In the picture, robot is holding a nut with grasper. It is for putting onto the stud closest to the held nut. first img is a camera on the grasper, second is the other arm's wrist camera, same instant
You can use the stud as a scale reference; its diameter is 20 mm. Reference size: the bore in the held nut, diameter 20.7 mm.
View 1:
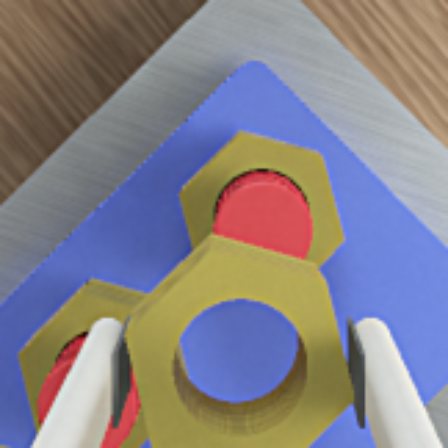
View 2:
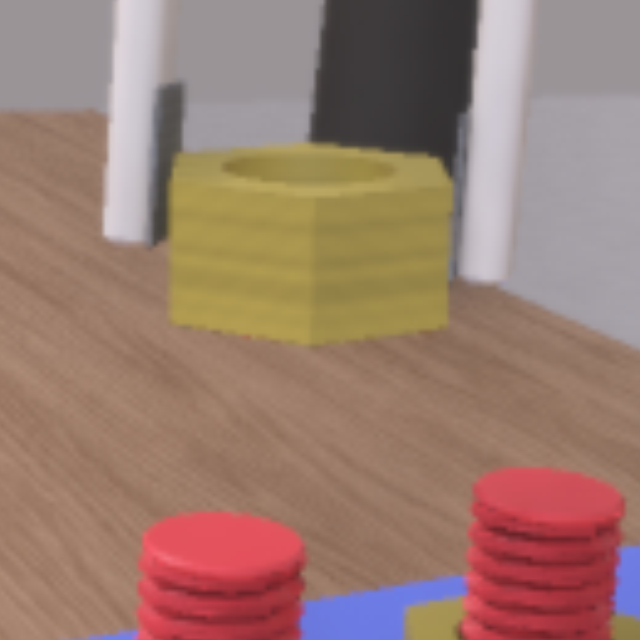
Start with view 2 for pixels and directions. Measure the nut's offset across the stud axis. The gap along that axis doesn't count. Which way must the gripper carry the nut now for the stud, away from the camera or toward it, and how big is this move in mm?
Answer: Toward the camera, 13.2 mm.
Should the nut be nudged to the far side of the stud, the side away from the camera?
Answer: No
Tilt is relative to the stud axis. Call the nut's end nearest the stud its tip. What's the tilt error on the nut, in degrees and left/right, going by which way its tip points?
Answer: 2.4° right
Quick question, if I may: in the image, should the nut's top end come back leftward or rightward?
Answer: It should come back 2.4° rightward.
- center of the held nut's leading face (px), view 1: (236, 339)
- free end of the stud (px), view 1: (263, 231)
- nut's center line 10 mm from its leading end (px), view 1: (238, 355)
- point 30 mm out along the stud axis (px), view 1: (266, 258)
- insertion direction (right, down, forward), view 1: [0.00, 0.05, 1.00]
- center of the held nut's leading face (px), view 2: (305, 308)
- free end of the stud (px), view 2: (224, 538)
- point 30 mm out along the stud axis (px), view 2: (239, 289)
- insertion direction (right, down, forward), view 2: [-0.05, 0.97, 0.23]
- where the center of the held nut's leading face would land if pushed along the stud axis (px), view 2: (292, 505)
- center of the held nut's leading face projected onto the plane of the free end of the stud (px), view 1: (238, 307)
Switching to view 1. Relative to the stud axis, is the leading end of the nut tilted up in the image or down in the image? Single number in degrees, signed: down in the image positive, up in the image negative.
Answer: 0.2
